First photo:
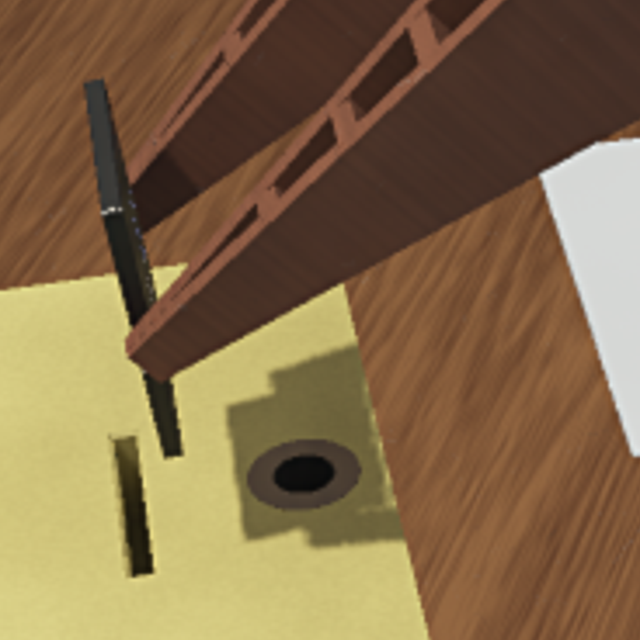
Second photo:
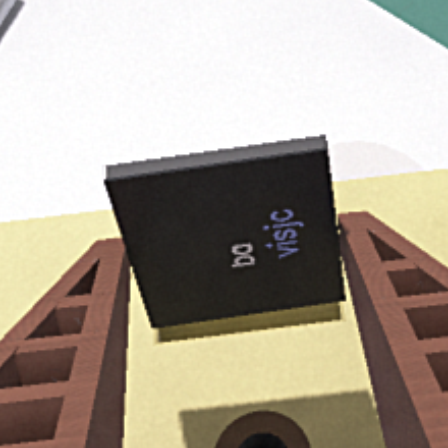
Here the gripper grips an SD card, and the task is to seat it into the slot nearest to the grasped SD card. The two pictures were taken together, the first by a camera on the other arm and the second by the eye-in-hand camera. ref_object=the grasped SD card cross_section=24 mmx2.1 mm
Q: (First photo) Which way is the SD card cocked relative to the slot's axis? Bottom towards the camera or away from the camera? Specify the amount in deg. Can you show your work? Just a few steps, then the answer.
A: Bottom at (163, 386)
30 mm back along its center line: (106, 159)
If it were straight, that would be at (129, 149)
The difference has a component of 6.1 px towards the camera
At about 5.25 px/mm, that's 6.1 / 5.25 = 1.2 mm
Its rear end leans asin(1.2 / 30) = 2° that way, so its bottom points away from the camera
Answer: Away, 2°
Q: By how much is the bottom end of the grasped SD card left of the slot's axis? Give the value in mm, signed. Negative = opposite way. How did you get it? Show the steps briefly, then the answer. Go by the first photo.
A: Bottom at (163, 386), slot at (132, 501)
Gap along the axis ≈ 14.2 mm
Pushed straight in, it lands at (178, 491)
Its miss has a component of 46.2 px right
Scale that way ≈ 9.42 px/mm
Offset = 46.2 / 9.42 = 4.9 mm
Answer: -4.9
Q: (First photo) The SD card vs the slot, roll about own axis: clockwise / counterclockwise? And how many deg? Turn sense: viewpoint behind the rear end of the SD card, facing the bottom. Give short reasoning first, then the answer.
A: Across its bottom, its midline runs from (153, 389) to (173, 384)
Matched to the slot, that would run from (153, 389) to (173, 384)
So it's rolled about 0°
Answer: 0°
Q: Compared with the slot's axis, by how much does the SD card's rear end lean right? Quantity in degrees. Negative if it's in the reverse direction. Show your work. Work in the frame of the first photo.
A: Bottom at (163, 386)
30 mm back along its center line: (106, 159)
If it were straight, that would be at (129, 149)
The difference has a component of 24.5 px left
At about 10.16 px/mm, that's 24.5 / 10.16 = 2.4 mm
Its rear end leans asin(2.4 / 30) = 5° that way, so its bottom points right
Answer: -5
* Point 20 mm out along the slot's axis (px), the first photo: (110, 352)
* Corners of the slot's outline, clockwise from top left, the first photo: (112, 435), (135, 431), (154, 570), (129, 574)
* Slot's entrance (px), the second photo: (249, 320)
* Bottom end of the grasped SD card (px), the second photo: (248, 308)
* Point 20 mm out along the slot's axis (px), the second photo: (238, 250)
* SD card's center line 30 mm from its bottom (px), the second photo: (217, 167)
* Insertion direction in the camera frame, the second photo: [0.02, 0.63, 0.78]
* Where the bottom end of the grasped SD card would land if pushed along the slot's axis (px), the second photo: (255, 355)
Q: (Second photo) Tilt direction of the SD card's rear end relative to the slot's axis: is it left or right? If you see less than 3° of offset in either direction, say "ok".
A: ok
